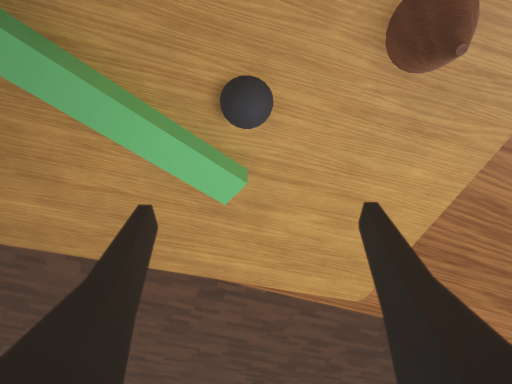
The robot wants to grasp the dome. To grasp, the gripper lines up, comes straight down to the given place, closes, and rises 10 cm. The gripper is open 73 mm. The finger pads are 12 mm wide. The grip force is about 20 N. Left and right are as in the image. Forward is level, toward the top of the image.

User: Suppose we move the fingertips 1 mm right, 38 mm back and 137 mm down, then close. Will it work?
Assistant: No
